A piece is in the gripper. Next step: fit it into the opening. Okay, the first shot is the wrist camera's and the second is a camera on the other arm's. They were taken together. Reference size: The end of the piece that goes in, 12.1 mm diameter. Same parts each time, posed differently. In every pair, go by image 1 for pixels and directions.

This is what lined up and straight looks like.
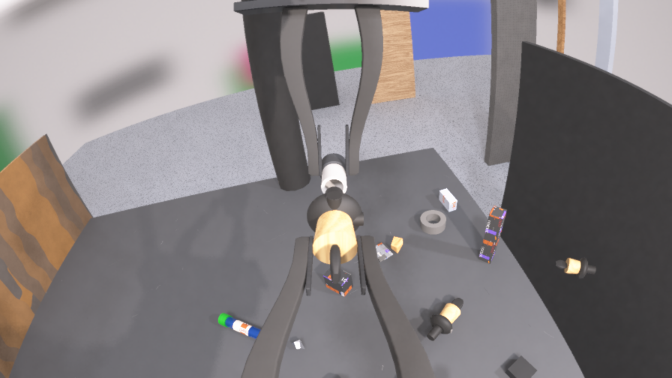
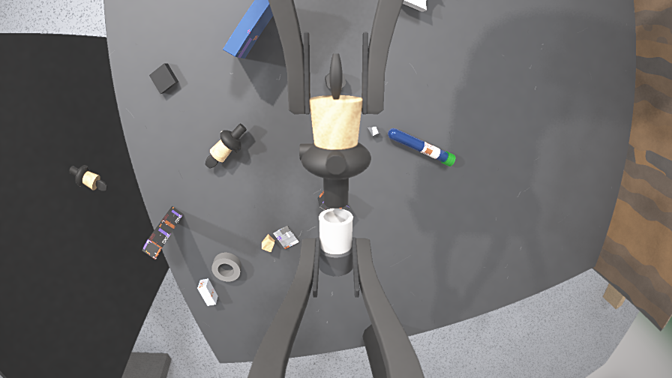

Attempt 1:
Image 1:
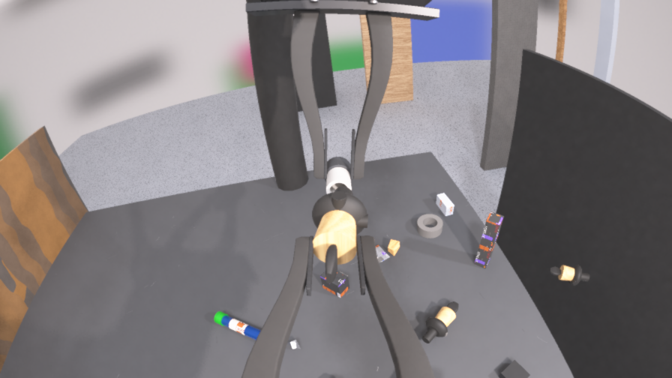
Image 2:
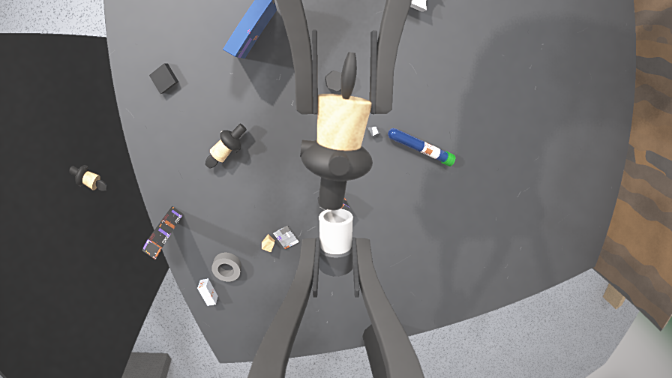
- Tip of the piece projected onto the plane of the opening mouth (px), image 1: (343, 186)
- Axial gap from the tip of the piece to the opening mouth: 8.8 mm

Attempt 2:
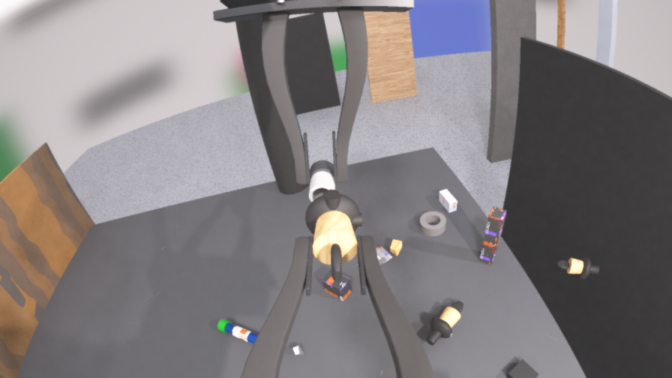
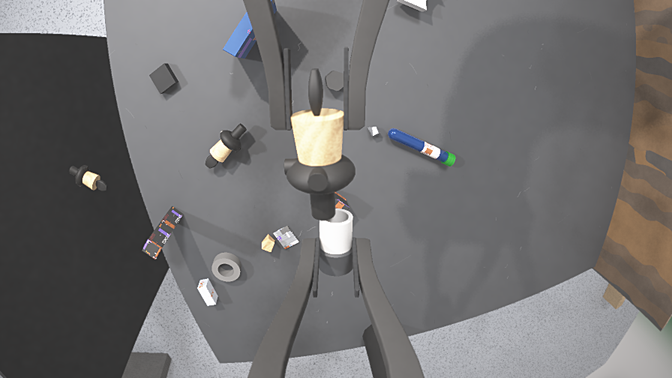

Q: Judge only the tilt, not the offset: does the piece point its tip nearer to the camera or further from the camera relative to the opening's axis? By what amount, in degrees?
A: Further, 3°
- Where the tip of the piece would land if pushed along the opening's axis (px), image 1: (331, 195)
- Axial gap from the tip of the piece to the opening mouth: 1.4 mm
